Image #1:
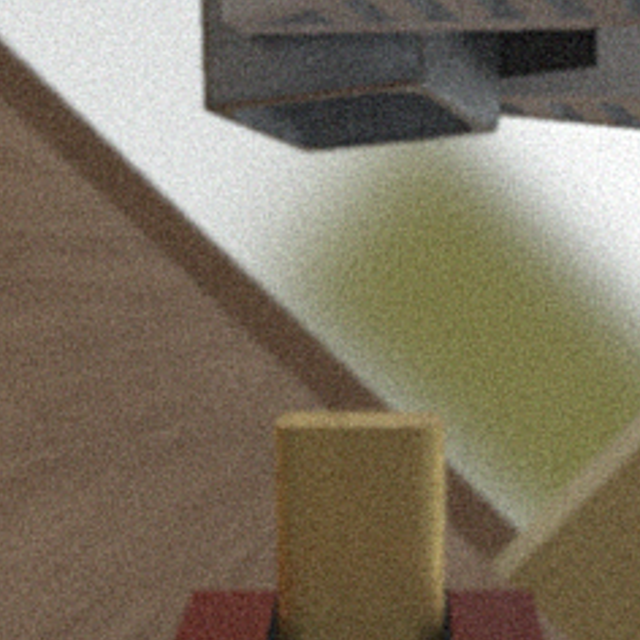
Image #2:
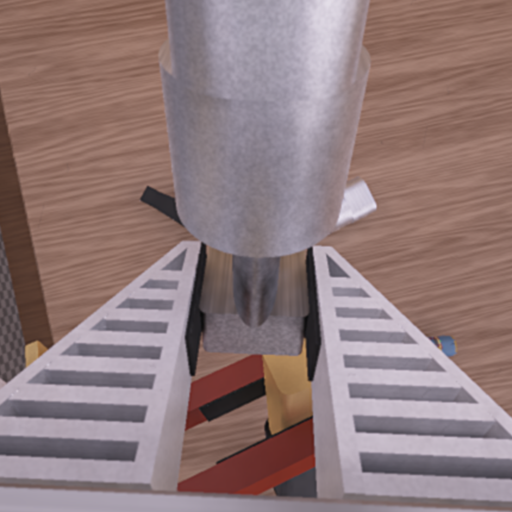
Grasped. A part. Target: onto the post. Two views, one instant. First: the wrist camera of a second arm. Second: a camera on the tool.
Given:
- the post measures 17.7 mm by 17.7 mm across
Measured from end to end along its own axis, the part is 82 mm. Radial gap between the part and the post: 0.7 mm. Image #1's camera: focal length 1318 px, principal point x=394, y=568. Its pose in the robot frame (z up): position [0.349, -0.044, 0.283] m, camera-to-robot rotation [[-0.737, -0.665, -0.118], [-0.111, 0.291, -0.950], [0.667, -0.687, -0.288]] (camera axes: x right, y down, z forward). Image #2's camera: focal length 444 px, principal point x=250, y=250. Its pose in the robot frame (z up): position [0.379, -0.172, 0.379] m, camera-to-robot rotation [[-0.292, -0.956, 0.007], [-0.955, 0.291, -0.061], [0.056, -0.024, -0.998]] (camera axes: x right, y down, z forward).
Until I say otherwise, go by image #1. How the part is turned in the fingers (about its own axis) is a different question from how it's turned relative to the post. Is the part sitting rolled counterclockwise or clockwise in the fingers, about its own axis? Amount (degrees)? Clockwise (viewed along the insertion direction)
0°
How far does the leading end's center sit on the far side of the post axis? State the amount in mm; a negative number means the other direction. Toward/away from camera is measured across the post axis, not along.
-11.9
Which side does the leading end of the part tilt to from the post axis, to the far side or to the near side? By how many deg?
Near side, 6°
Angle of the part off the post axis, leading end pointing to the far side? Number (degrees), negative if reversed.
-6
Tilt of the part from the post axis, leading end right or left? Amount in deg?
Right, 1°
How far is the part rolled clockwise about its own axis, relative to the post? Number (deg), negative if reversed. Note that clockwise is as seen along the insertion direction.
+23
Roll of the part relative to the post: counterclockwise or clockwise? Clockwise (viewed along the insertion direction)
Clockwise
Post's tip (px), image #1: x=360, y=419
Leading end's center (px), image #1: x=356, y=122
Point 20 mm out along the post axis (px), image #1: x=359, y=228
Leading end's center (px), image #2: x=253, y=315
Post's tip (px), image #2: x=298, y=360
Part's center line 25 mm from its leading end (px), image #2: x=257, y=236
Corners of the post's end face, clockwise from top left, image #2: x=258, y=346, x=312, y=326, x=340, y=374, x=283, y=398
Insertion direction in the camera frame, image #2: [0.07, 0.69, 0.72]
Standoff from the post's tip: 29.2 mm
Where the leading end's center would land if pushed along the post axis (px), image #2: x=260, y=375
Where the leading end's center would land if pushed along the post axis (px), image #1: x=358, y=430
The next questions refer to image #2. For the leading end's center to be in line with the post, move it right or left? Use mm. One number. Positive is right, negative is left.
+11.1
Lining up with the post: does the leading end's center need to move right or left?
Right
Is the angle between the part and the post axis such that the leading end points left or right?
Left
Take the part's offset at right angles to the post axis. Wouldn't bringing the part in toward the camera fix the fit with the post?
No
